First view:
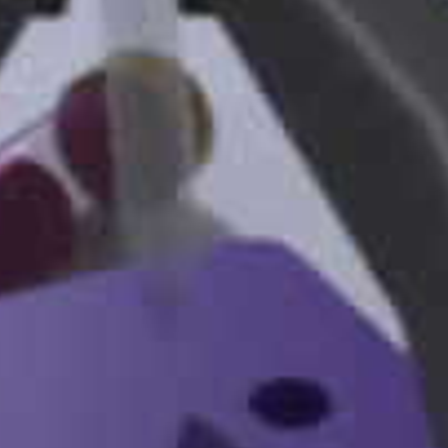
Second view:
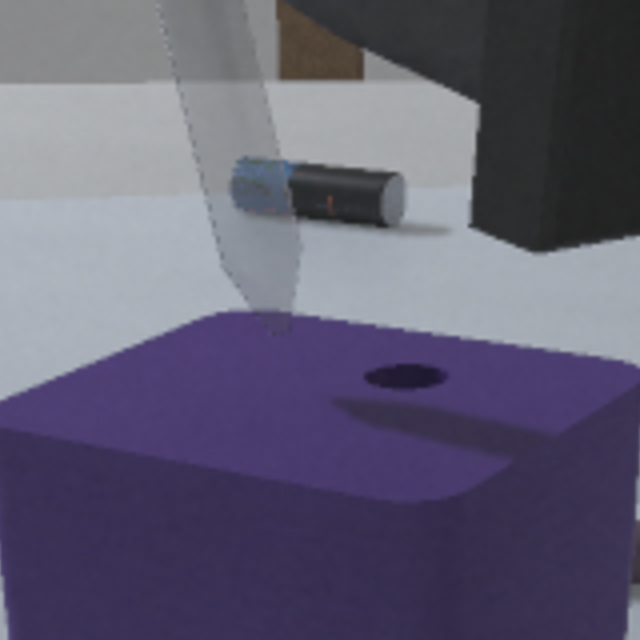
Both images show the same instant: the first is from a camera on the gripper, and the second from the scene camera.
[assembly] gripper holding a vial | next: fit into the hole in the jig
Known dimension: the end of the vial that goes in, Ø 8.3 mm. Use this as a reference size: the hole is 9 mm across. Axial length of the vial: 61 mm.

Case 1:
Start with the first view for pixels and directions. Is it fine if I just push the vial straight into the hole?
No. Tilt the vial's back end 5° right and 17° closer to the camera, pivoting on its bottom. Move the vial 12.5 mm right and 4.4 mm closer to the camera. Then push it straight in.
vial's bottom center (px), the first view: (169, 331)
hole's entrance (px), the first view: (290, 403)
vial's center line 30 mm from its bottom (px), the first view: (143, 47)
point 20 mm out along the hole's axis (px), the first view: (289, 226)
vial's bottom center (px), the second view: (280, 333)
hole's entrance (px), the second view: (406, 376)
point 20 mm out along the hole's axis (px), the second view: (408, 171)
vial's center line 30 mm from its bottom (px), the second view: (202, 13)
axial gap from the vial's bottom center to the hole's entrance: 5.5 mm
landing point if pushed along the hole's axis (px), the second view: (282, 387)
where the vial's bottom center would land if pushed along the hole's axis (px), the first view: (170, 378)
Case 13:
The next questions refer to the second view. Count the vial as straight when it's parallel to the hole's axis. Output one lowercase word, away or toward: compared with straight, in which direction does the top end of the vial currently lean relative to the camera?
away
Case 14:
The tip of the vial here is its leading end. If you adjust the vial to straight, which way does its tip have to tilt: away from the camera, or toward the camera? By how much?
Away from the camera, 12 degrees
